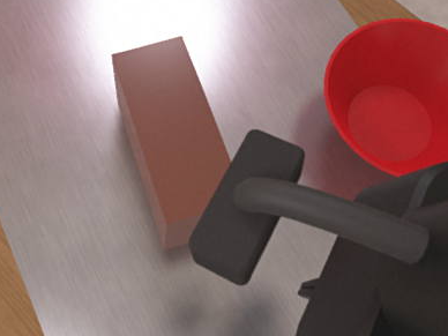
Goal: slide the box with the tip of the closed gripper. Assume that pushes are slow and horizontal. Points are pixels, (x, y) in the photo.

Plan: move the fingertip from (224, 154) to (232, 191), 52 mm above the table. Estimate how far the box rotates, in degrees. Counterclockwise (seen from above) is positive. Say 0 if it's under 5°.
0
